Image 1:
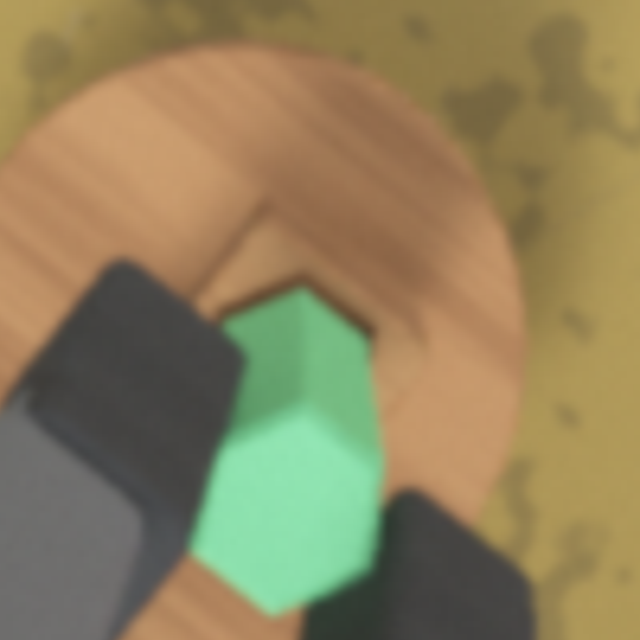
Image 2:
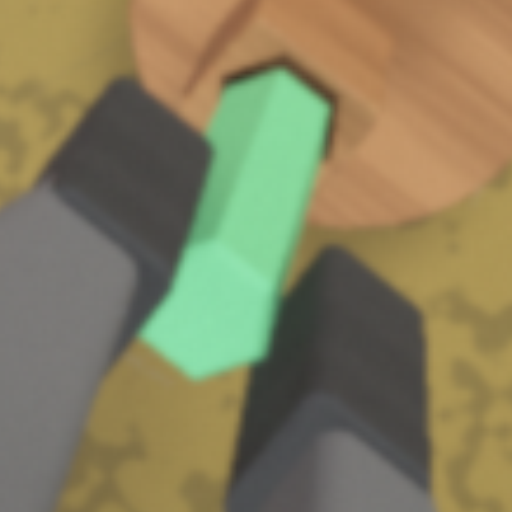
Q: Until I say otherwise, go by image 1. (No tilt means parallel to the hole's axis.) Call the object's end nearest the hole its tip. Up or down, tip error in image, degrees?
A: Up 2°
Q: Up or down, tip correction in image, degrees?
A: Down 2°
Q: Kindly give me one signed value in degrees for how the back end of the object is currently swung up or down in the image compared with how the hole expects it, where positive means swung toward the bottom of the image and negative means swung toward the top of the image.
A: +2°
